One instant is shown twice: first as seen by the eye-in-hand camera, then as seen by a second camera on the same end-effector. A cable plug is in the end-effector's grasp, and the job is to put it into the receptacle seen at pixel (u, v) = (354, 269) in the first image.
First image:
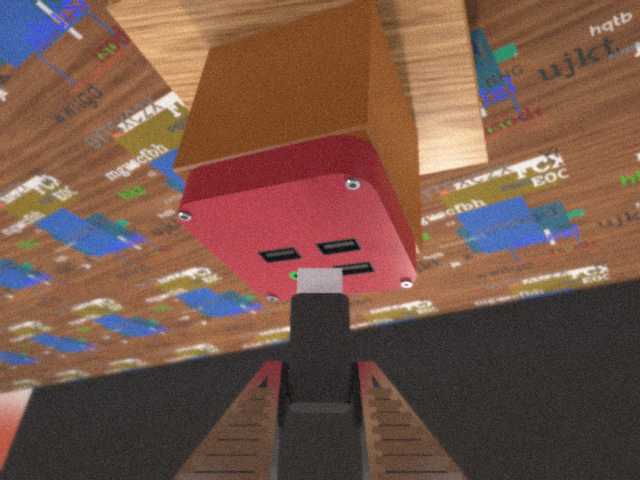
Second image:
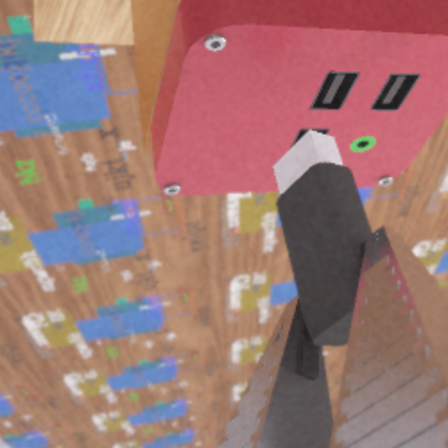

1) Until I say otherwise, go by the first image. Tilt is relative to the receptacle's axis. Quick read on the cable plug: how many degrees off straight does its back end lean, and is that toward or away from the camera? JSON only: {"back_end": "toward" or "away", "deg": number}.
{"back_end": "toward", "deg": 2}

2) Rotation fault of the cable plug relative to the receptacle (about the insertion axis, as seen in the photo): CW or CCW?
CW

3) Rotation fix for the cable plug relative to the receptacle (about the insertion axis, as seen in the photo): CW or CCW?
CCW

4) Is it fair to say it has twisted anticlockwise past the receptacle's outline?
No

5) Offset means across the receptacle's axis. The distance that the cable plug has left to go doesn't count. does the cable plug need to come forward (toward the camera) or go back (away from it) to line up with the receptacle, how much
back, 26.7 mm

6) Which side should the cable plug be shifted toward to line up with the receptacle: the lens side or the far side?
the far side

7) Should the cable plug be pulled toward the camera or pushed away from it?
pushed

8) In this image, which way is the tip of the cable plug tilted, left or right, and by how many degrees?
Left, 4 degrees

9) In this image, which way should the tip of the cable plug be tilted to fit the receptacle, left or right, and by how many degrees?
Right, 4 degrees

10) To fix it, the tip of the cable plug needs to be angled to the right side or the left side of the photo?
It needs to be angled to the right side.

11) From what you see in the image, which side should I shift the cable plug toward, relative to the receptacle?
The right
